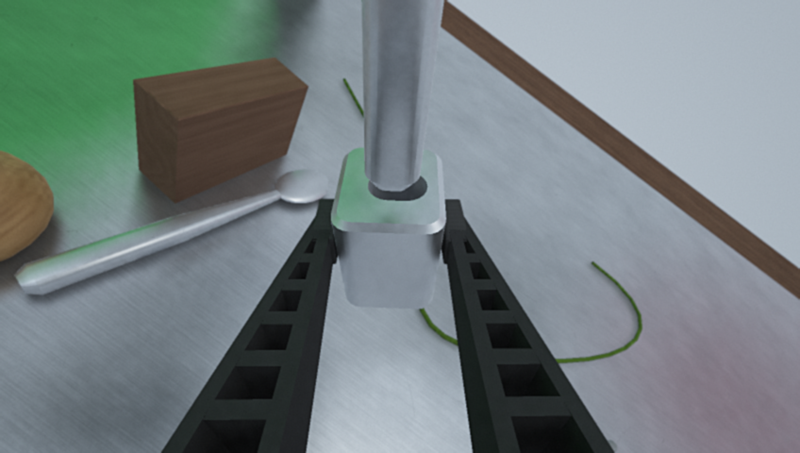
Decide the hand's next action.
Swing the held handle's rear end 2.6° to the left, pivoting on its leading end. Move the held handle 1.7 mm to the right and 8.6 mm further from the camera. Then guide it straight in.
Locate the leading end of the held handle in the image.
(391,183)
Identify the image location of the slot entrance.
(397,185)
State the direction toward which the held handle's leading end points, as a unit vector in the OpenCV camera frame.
[-0.06, 0.65, 0.75]
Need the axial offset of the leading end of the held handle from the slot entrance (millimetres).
8.5
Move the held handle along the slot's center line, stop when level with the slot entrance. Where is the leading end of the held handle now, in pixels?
(391,205)
